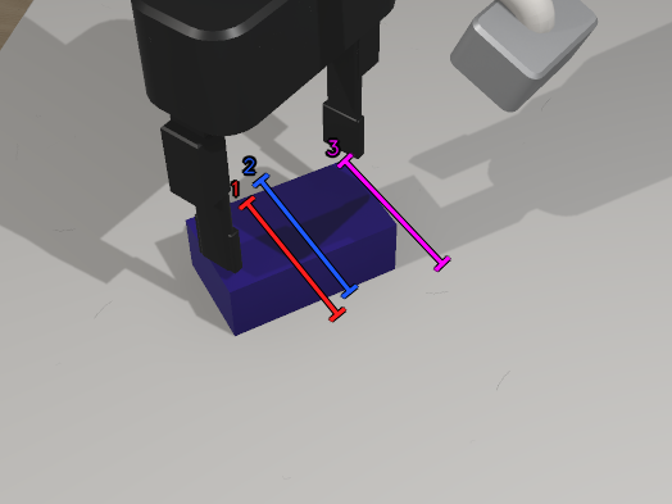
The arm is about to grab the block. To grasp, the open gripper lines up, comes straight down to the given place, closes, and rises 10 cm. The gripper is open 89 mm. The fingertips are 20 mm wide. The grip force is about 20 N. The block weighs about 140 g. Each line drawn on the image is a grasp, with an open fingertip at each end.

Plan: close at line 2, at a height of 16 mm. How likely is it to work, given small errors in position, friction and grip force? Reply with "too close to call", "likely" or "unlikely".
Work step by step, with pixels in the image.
Open fingertips: (260, 180) and (349, 291)
Way in: clear.
The fingers overlap it by 18 mm from their tips.
Width at the pads: 52 mm
Once gripped, the pads press on it head-on.
Weight: about 140 g
Center of mass: (292, 245), 9 mm horizontally from the middle of where it's gripped
The pads can hold that.
Answer: likely
